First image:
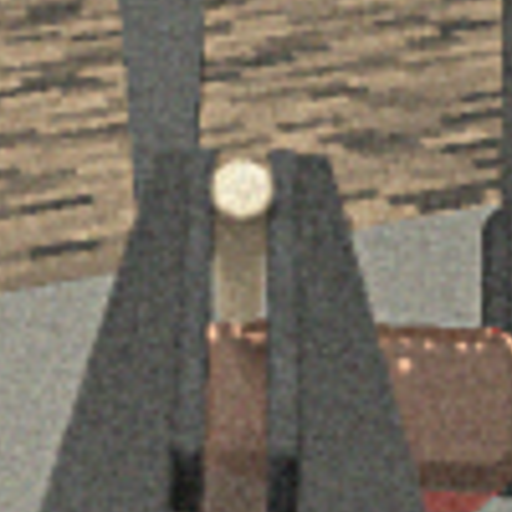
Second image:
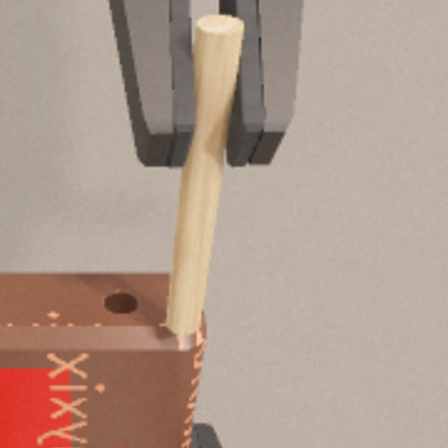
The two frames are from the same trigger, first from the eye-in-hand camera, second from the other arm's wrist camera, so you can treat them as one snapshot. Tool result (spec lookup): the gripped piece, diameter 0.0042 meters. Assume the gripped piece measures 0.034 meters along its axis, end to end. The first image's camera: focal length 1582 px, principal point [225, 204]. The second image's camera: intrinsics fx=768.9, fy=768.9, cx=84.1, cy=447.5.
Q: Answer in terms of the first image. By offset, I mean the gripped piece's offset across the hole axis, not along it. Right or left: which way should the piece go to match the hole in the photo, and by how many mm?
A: Right, 7 mm

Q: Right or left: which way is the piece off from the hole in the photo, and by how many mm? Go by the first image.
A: Left, 7 mm

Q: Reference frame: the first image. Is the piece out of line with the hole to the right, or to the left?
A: left

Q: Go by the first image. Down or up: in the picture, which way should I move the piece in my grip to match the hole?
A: down

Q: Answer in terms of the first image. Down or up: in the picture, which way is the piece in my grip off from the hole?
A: up
